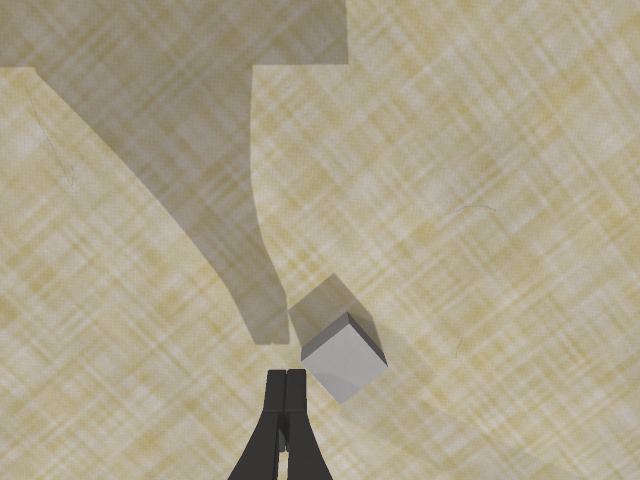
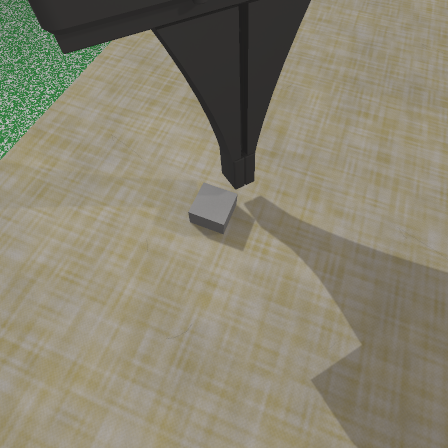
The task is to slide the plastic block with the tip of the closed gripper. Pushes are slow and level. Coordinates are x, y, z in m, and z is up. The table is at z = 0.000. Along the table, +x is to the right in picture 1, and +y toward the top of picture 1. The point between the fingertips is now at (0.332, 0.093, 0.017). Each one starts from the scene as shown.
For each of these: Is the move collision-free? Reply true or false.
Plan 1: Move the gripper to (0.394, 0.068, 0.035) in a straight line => true
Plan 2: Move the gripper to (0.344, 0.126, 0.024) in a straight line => true
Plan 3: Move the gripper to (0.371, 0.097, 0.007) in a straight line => false
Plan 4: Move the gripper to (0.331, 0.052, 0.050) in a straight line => true
